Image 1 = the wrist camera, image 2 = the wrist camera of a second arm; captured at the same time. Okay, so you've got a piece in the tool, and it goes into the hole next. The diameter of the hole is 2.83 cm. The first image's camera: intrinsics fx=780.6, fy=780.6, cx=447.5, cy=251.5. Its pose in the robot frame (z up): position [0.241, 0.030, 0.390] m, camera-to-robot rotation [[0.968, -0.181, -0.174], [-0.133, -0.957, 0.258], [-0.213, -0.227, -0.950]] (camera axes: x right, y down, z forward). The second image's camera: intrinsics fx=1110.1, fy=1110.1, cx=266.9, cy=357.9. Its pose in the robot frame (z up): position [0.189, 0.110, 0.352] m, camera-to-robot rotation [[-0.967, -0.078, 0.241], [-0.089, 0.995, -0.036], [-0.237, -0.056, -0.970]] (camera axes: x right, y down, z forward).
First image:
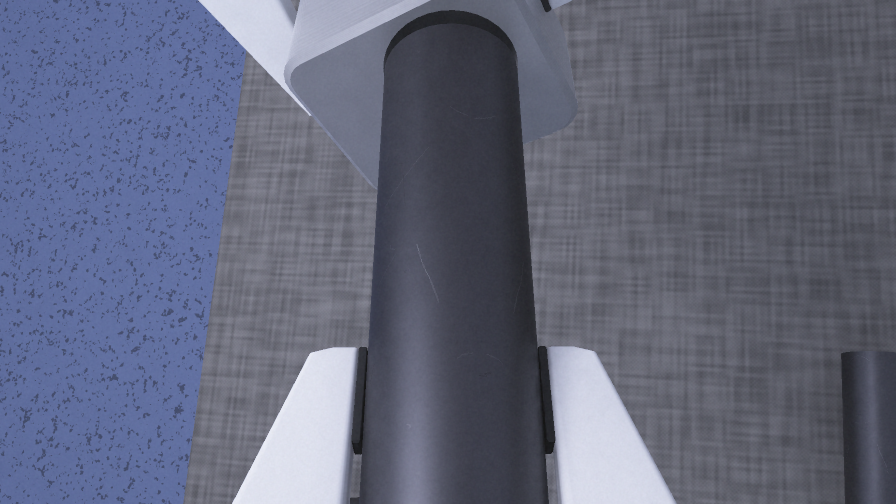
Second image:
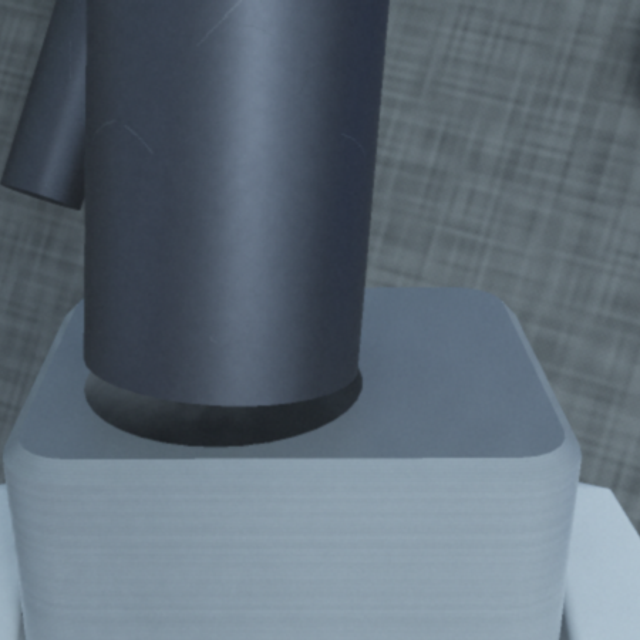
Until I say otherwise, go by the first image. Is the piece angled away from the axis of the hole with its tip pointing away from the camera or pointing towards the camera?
towards
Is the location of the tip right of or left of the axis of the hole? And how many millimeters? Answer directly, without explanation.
0 mm
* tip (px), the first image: (450, 76)
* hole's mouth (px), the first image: (450, 70)
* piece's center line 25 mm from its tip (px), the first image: (451, 169)
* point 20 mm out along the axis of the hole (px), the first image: (451, 132)
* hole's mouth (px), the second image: (223, 379)
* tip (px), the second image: (221, 358)
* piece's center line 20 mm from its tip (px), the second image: (231, 159)
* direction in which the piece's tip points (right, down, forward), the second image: [-0.06, 0.95, 0.30]
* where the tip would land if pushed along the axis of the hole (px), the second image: (222, 380)
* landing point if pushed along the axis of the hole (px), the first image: (450, 69)
